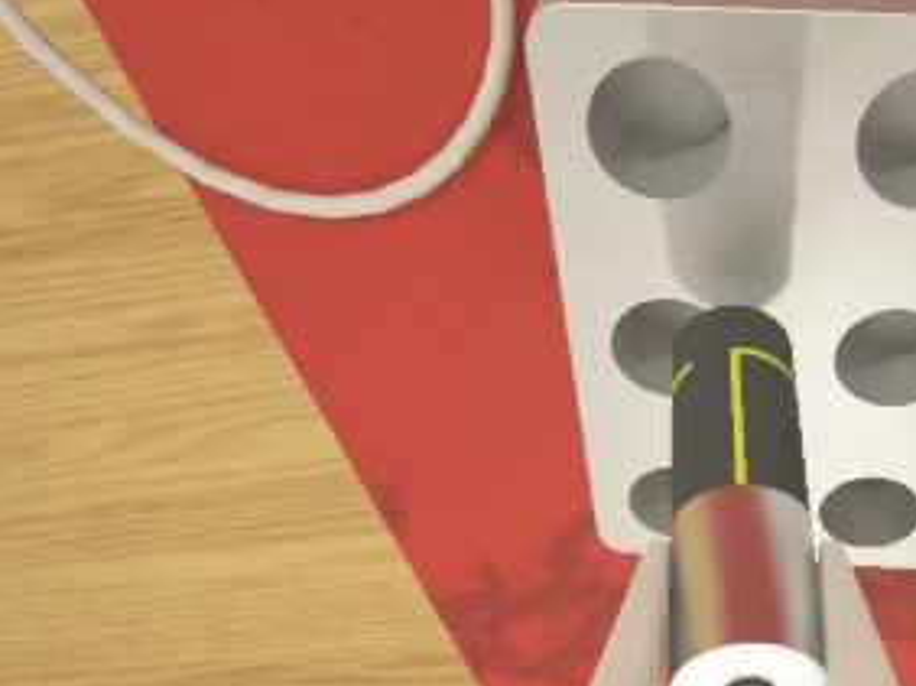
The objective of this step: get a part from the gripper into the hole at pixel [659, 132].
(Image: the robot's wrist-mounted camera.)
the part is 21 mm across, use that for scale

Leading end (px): (732, 354)
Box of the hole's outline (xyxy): [586, 57, 731, 199]
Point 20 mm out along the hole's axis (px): (643, 201)
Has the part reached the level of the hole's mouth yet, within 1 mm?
No
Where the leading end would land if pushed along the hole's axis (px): (736, 313)
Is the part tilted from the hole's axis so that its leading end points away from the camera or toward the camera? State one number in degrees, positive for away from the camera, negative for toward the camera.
+1
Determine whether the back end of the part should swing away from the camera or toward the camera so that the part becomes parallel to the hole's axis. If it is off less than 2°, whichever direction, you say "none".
none
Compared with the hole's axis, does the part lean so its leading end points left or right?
Left
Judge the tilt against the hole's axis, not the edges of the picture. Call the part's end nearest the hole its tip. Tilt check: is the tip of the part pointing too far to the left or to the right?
left
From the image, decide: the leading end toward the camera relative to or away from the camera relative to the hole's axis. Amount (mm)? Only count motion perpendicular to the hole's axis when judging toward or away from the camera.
Away, 30.8 mm
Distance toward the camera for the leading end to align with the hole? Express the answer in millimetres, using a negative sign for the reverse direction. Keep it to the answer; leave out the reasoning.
+30.8
